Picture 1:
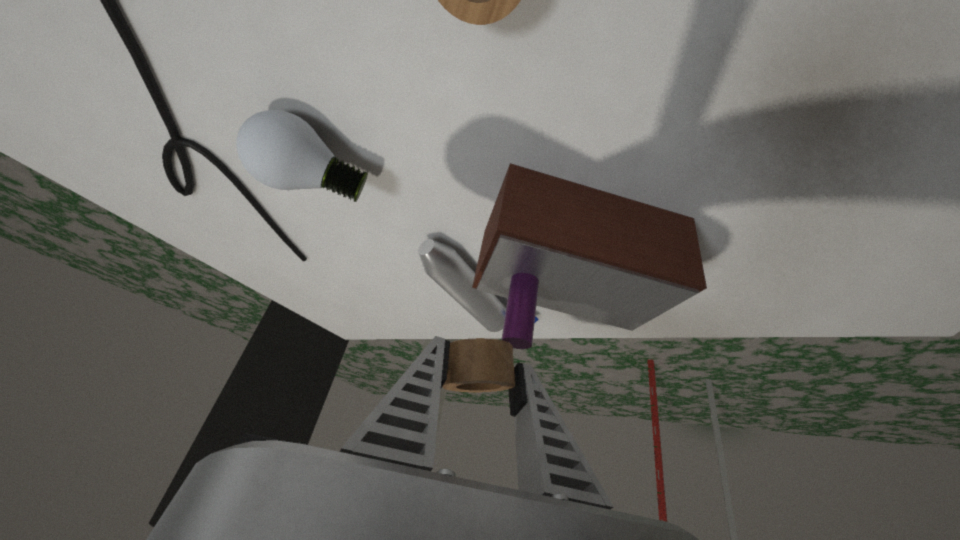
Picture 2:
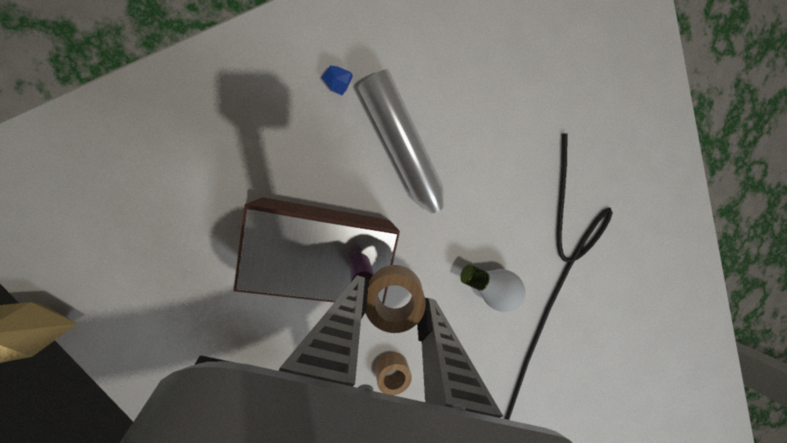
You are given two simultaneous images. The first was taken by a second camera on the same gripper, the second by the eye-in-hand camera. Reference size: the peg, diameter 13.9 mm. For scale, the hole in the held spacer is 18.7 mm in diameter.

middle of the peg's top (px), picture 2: [363, 283]
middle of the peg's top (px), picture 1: [516, 343]
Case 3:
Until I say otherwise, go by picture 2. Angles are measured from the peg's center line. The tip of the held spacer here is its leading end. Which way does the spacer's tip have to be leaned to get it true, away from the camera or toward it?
Toward
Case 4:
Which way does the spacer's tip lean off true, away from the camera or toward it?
Away
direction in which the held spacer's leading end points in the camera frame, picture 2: [0.02, -0.12, 0.99]
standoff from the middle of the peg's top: 6 mm
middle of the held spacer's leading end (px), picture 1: [478, 347]
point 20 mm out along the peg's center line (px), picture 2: [366, 300]
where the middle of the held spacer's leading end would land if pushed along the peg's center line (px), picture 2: [392, 287]
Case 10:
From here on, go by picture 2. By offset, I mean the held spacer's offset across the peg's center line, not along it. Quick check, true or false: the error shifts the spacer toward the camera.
False
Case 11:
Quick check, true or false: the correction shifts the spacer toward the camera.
True
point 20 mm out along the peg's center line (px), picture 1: [510, 388]
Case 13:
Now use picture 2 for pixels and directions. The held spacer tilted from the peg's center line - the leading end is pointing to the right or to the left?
right
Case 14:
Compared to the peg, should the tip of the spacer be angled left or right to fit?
Left.
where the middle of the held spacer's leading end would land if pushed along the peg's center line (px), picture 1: [480, 334]
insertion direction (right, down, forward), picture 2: [-0.18, -0.19, 0.97]
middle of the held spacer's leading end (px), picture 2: [394, 291]
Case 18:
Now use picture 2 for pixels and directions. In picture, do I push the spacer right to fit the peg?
No
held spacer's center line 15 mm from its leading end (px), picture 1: [478, 383]
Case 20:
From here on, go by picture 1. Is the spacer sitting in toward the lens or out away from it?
in
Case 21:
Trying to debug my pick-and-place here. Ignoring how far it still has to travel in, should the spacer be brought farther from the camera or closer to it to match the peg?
Farther
